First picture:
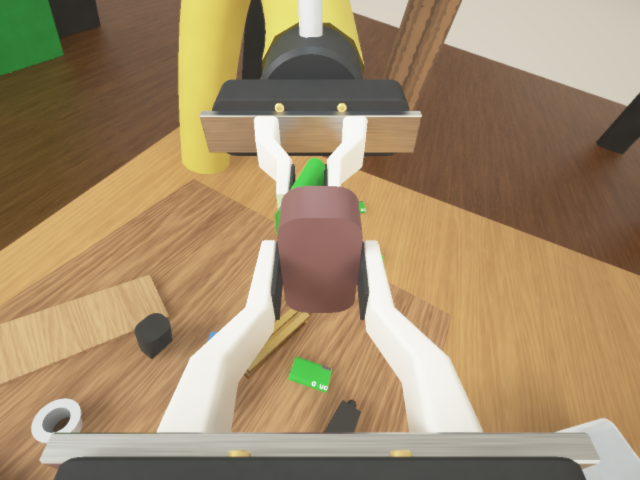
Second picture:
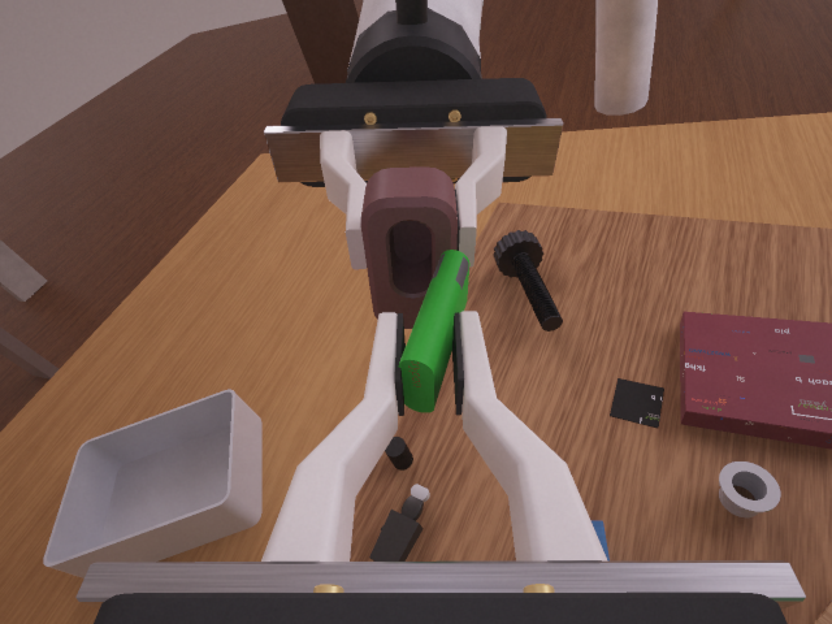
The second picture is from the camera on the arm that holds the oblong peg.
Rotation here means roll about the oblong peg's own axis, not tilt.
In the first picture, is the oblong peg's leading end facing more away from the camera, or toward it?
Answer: toward
